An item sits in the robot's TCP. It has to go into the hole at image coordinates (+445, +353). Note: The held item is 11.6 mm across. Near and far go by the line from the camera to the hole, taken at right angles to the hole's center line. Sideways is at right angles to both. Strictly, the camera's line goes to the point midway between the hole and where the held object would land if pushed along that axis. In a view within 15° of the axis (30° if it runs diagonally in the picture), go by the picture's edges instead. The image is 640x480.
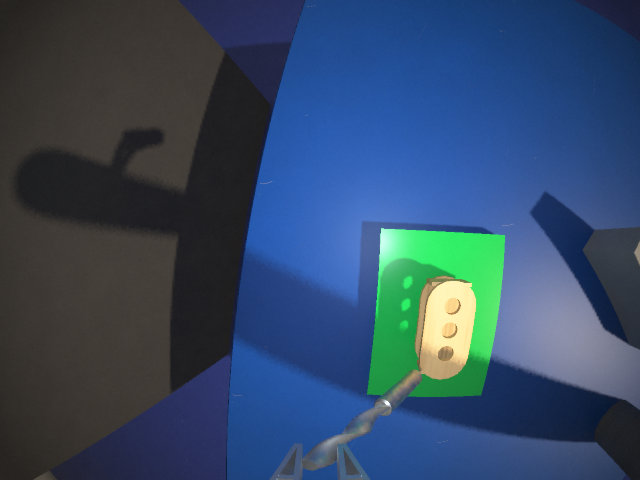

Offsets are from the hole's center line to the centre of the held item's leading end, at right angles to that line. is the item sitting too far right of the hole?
no
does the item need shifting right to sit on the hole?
yes
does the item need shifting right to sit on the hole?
yes
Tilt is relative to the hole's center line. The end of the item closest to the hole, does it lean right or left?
It leans right.
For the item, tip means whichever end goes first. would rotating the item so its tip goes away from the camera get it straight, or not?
no
